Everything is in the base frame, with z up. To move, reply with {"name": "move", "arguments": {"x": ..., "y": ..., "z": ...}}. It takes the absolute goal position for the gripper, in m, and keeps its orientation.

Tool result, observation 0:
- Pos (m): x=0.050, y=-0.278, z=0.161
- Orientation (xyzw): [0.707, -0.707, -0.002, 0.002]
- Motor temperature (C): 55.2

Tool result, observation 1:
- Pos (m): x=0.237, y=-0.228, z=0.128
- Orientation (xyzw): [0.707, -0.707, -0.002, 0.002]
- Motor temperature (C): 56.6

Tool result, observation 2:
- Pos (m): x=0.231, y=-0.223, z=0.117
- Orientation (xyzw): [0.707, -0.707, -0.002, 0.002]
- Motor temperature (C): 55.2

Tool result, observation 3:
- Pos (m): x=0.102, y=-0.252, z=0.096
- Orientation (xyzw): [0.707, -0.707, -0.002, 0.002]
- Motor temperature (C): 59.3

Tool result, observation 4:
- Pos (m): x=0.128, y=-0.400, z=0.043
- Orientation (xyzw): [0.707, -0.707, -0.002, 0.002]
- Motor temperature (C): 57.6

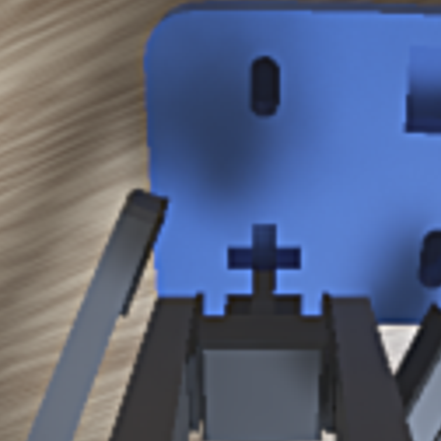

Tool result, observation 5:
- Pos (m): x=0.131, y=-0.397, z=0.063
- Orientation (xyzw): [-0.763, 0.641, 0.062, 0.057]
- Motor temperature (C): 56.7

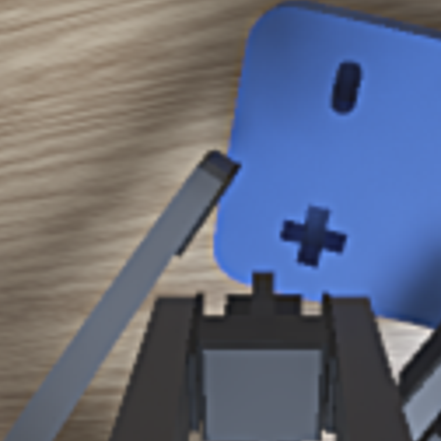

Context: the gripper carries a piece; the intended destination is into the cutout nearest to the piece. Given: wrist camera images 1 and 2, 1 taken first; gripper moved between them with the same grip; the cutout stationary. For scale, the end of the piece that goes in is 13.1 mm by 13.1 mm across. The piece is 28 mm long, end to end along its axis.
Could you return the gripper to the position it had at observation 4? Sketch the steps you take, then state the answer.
Now at x=0.131, y=-0.397, z=0.063
Move by x=-0.003, y=-0.003, z=-0.020
x: 0.131 - 0.003 = 0.128
y: -0.397 - 0.003 = -0.400
z: 0.063 - 0.020 = 0.043
Answer: {"name": "move", "arguments": {"x": 0.128, "y": -0.400, "z": 0.043}}
